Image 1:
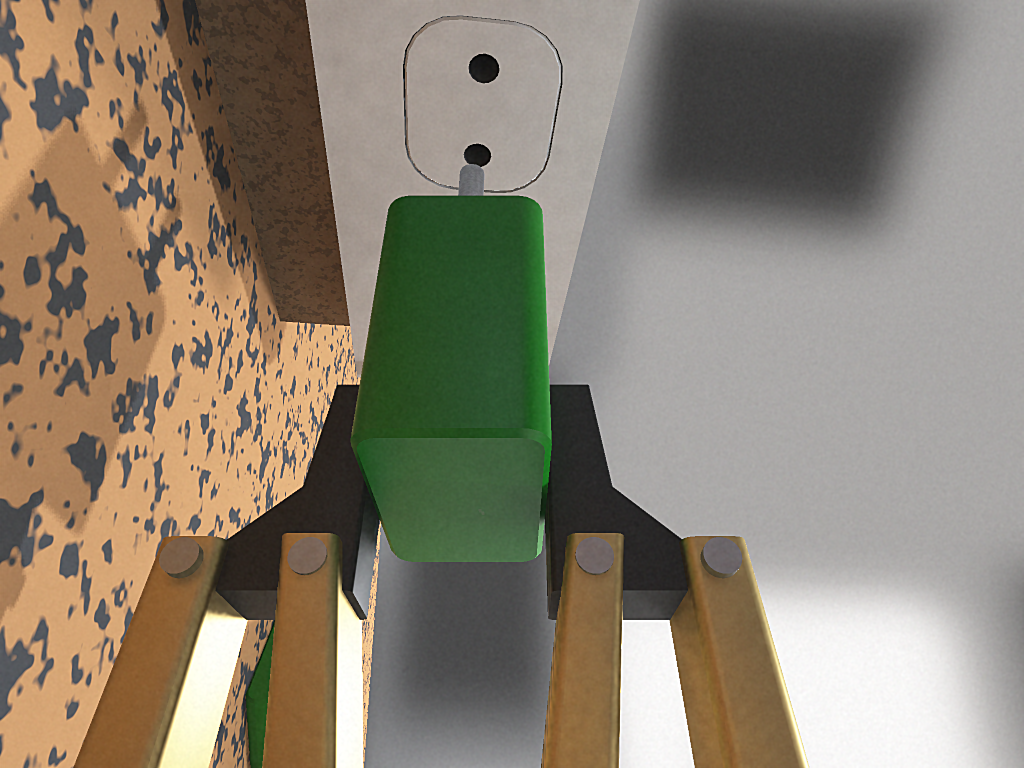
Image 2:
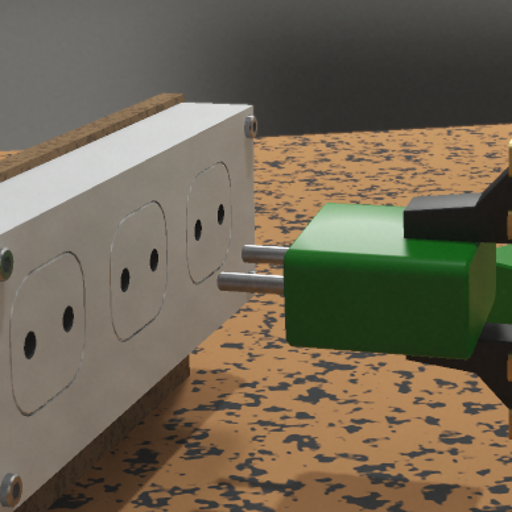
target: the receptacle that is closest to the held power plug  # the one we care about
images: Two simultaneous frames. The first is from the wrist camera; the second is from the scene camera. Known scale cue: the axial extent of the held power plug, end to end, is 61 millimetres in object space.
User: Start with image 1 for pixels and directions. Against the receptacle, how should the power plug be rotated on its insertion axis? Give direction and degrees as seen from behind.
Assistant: Clockwise 6°
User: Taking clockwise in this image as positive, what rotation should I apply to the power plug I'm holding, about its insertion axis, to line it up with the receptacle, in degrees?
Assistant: +6°
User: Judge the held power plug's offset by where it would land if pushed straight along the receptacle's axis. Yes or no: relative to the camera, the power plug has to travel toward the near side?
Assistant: Yes
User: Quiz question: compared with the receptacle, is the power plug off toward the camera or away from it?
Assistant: Away from it
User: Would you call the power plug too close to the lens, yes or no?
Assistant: No
